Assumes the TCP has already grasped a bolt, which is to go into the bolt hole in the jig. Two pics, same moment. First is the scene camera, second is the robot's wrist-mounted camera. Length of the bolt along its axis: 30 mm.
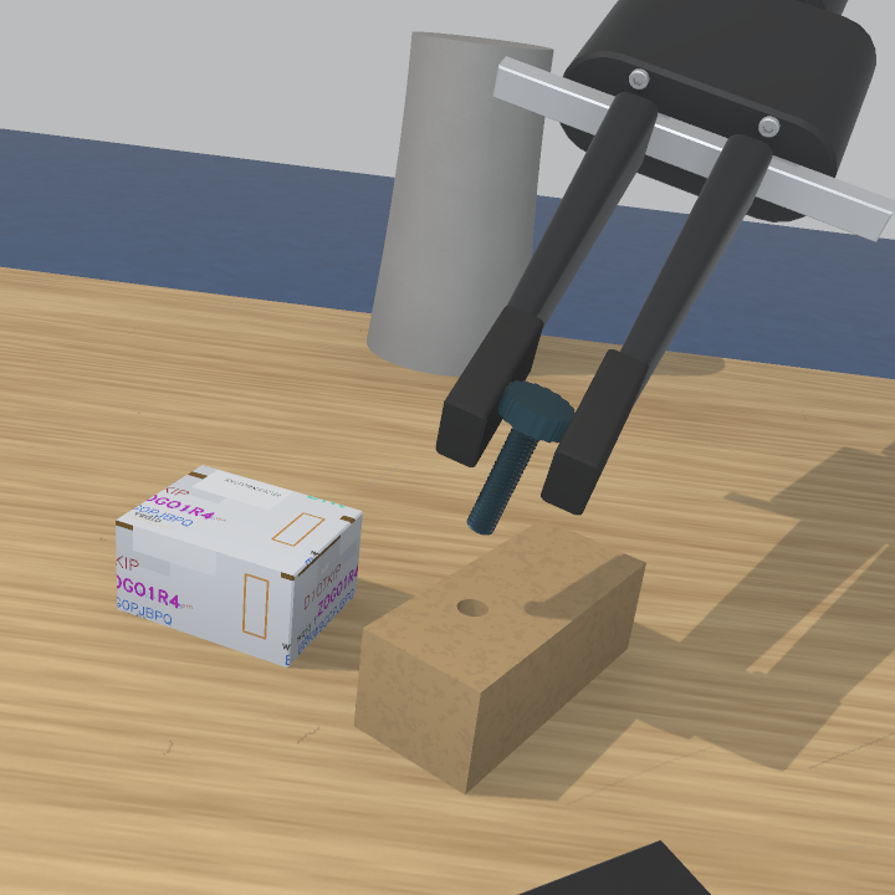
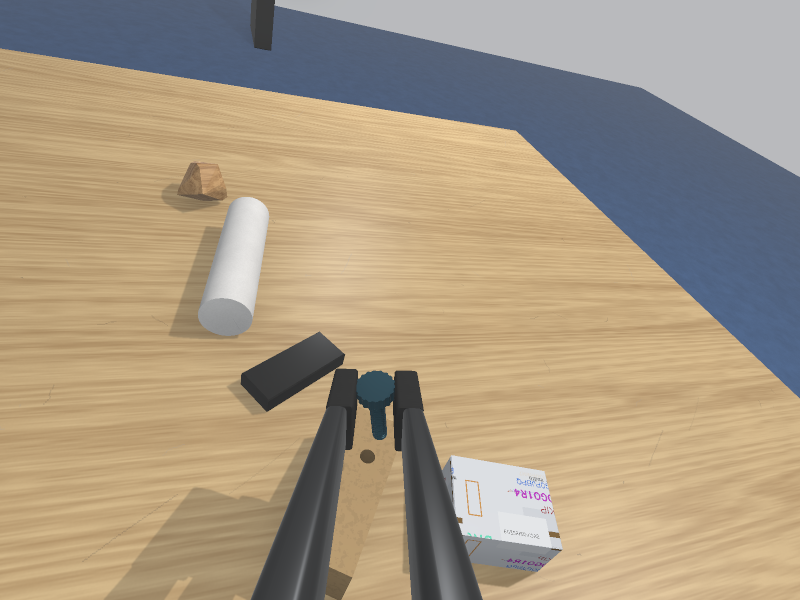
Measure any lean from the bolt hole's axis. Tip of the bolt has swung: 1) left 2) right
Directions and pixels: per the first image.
1
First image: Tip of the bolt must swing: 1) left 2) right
2
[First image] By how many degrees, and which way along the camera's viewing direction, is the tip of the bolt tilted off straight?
3° away from the camera
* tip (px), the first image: (479, 526)
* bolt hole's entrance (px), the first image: (472, 607)
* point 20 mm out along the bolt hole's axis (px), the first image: (484, 523)
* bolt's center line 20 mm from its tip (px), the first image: (519, 446)
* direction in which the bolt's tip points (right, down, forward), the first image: [-0.37, 0.82, 0.44]
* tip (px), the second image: (379, 434)
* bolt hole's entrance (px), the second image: (367, 456)
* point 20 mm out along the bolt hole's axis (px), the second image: (377, 429)
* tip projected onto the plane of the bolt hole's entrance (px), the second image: (370, 458)
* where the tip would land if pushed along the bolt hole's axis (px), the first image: (468, 604)
